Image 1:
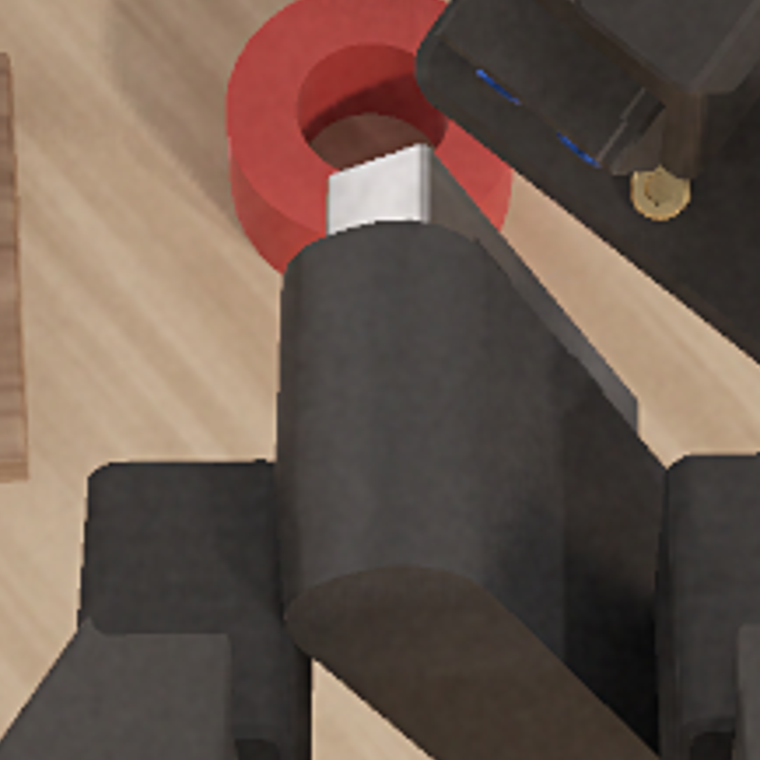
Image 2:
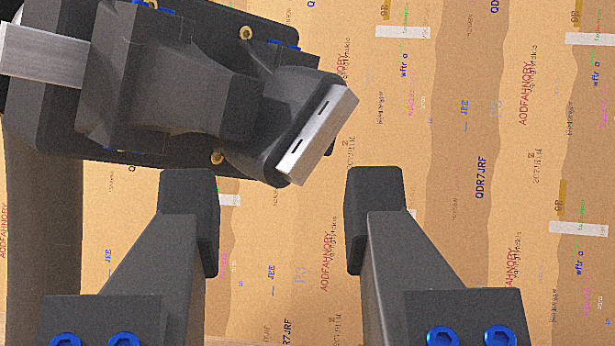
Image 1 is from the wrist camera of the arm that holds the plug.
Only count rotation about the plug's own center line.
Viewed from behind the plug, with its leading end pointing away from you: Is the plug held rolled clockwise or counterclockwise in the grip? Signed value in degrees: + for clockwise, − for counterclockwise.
-27
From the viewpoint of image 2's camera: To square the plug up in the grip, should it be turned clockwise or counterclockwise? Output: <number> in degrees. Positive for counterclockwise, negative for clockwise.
27
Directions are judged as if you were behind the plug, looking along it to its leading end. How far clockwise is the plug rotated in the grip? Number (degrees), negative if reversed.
-27
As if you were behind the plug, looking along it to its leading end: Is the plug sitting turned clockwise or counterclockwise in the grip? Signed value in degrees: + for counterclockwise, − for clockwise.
27
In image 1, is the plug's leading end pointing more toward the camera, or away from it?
Away
